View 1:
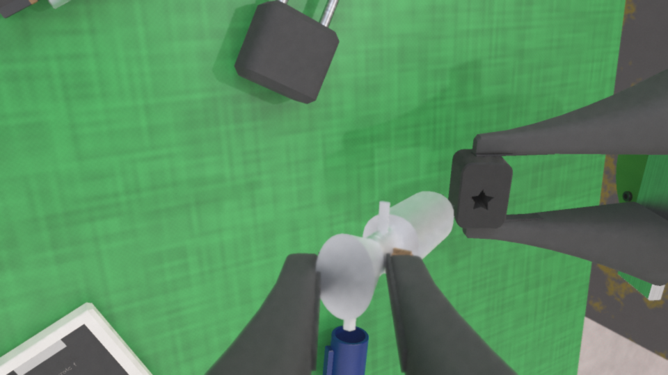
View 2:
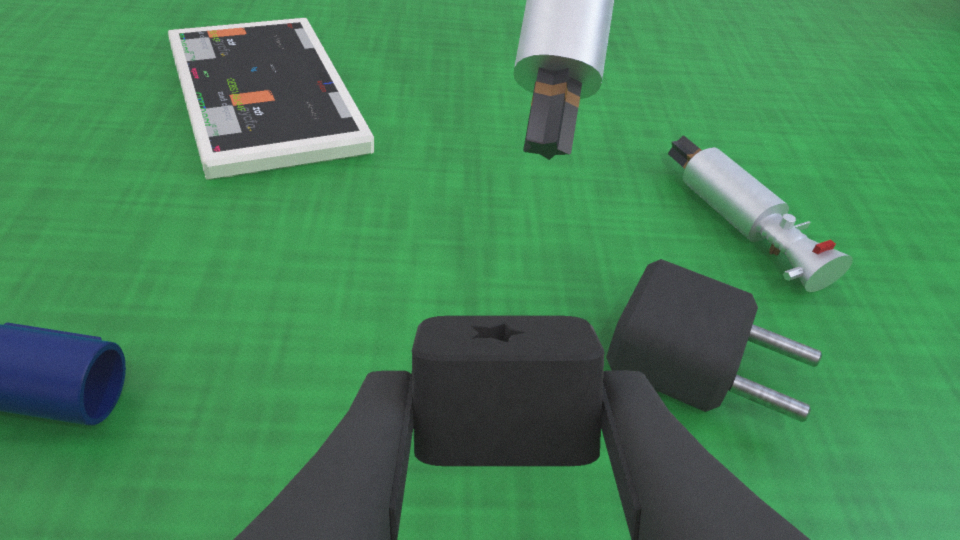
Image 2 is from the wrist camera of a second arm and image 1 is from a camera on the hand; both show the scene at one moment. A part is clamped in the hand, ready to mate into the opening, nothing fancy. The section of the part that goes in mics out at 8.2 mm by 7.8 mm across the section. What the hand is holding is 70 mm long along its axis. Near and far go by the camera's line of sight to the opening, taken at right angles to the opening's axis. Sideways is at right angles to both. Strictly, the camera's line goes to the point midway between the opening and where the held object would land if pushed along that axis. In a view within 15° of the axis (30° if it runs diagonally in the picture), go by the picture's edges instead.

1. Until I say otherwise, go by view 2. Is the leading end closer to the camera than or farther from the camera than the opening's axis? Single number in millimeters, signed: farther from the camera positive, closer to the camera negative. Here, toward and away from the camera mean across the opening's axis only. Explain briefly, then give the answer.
View 2: leading end at [545, 150], opening at [496, 331]
View 1: leading end at [441, 207], opening at [481, 200]
Let g be the gap along the axis, d the offset away from view 2's camera, and s the offset to the right in view 2
s ≈ 7.1 mm
In view 2 it looks 29.9 mm out along the axis: 0.95 g + 0.32 d - 0.01 s = 29.9
In view 1 it looks -11.4 mm across the axis (right is positive): -0.78 d + 0.63 s = -11.4
Solving: g = 24.7 mm, d = 20.4 mm
Answer: 20.4
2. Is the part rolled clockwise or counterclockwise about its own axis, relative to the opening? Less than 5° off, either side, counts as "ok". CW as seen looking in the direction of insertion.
ok
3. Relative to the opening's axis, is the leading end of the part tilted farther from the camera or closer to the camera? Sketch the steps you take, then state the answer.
If it were straight, the part would be seen about 86° from end-on
It's seen about 114° from end-on
Its tail end leans 114 - 86 = 28° farther from the camera, so its leading end points closer to the camera
Answer: closer
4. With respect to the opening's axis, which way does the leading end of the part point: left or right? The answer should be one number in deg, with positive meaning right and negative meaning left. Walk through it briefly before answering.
Leading end at [545, 150]
20 mm back along its center line: [563, 43]
If it were straight, that would be at [547, 22]
The difference has a component of 17.9 px right
At about 6.09 px/mm, that's 17.9 / 6.09 = 2.9 mm
Its tail end leans asin(2.9 / 20) = 8° that way, so its leading end points left
Answer: -8
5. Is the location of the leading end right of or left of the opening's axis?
right
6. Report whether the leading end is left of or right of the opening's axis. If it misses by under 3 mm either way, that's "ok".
right
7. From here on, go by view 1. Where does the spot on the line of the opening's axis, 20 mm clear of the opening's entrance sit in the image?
[497, 225]
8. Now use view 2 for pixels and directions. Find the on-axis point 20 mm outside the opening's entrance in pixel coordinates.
[497, 195]
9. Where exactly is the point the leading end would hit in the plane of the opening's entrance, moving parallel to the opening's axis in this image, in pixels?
[542, 294]
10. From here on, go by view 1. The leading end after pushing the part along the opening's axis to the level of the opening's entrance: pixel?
[429, 178]
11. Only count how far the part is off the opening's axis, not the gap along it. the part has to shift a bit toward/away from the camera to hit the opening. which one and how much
away, 17.6 mm
